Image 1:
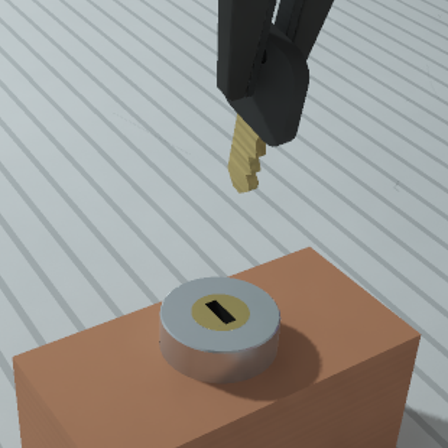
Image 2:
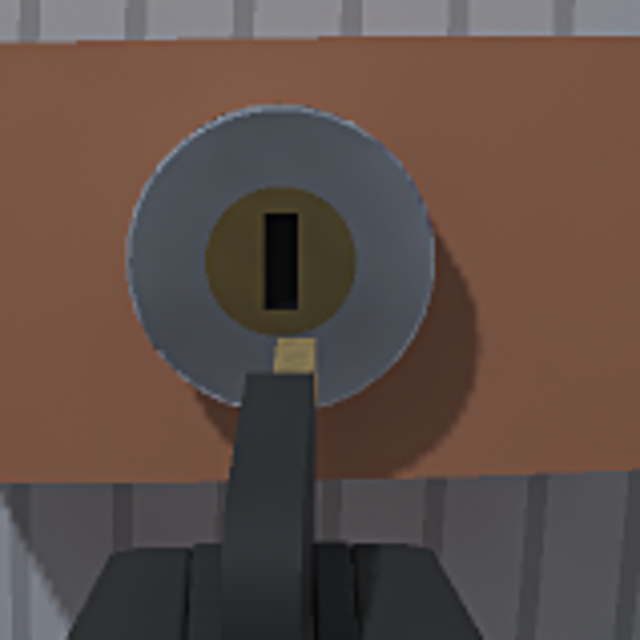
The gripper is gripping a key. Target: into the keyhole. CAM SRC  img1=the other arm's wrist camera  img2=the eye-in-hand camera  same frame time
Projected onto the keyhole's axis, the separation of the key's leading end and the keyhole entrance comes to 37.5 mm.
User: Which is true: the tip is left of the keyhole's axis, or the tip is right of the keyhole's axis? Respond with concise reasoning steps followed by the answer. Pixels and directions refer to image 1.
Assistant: Tip at [241, 188], keyhole at [220, 312]
Gap along the axis ≈ 37.5 mm
Pushed straight in, it lands at [231, 318]
Its miss has a component of 11.5 px right
Scale that way ≈ 4.06 px/mm
Offset = 11.5 / 4.06 = 2.8 mm
Answer: right
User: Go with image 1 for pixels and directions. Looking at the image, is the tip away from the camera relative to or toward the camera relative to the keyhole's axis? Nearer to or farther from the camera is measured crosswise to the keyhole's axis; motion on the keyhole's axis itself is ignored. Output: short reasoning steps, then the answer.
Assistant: Tip at [241, 188], keyhole at [220, 312]
Gap along the axis ≈ 37.5 mm
Pushed straight in, it lands at [231, 318]
Its miss has a component of 6.0 px toward the camera
Scale that way ≈ 2.56 px/mm
Offset = 6.0 / 2.56 = 2.3 mm
Answer: toward
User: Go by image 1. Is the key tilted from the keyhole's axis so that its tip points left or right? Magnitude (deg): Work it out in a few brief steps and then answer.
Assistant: Tip at [241, 188]
30 mm back along its center line: [262, 80]
If it were straight, that would be at [250, 61]
The difference has a component of 13.1 px right
At about 4.98 px/mm, that's 13.1 / 4.98 = 2.6 mm
Its back end leans asin(2.6 / 30) = 5° that way, so its tip points left
Answer: left, 5°
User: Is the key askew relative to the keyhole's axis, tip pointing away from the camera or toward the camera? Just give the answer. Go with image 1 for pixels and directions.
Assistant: away
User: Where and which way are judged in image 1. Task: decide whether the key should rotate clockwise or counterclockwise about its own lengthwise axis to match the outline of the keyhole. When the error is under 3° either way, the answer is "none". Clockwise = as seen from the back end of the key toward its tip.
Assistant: none
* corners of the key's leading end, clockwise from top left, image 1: [233, 186], [242, 182], [248, 189], [239, 193]
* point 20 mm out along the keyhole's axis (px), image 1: [224, 245]
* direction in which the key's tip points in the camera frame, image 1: [-0.12, 0.65, 0.75]
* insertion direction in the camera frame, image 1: [-0.04, 0.81, 0.58]
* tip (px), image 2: [299, 375]
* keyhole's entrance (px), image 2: [280, 261]
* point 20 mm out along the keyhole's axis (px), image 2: [283, 291]
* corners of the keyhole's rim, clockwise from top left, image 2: [262, 213], [297, 213], [298, 309], [264, 310]
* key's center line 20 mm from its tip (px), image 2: [286, 514]
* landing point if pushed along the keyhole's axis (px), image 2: [289, 298]
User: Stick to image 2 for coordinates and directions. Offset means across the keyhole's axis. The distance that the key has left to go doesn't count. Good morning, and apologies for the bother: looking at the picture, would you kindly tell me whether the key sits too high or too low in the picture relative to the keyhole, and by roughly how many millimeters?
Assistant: Too low, by 3.6 mm
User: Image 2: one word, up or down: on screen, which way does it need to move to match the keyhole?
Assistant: up
